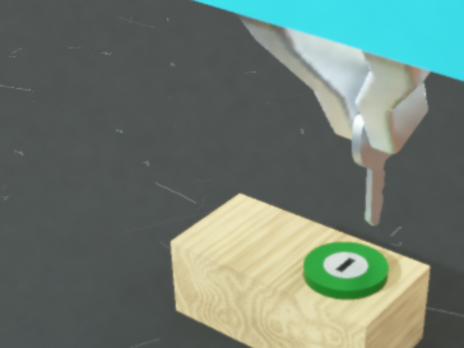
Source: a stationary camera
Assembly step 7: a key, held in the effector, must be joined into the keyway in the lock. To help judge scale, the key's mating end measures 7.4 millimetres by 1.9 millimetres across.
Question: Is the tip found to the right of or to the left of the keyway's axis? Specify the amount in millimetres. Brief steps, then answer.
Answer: Tip at (374, 223), keyway at (345, 265)
Gap along the axis ≈ 8.0 mm
Pushed straight in, it lands at (373, 245)
Its miss has a component of 26.2 px to the right
Scale that way ≈ 3.26 px/mm
Offset = 26.2 / 3.26 = 8.0 mm
Final answer: 8.0 mm right
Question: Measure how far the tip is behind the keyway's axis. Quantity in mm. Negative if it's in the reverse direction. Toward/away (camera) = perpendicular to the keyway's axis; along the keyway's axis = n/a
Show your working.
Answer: Tip at (374, 223), keyway at (345, 265)
Gap along the axis ≈ 8.0 mm
Pushed straight in, it lands at (373, 245)
Its miss has a component of 21.3 px away from the viewer
Scale that way ≈ 1.84 px/mm
Offset = 21.3 / 1.84 = 11.6 mm
Final answer: 11.6
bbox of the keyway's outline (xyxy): [334, 257, 356, 272]
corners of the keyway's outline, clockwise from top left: (334, 269), (349, 257), (356, 260), (342, 272)
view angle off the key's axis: 57 degrees
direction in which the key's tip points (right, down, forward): [0.08, 0.82, 0.57]
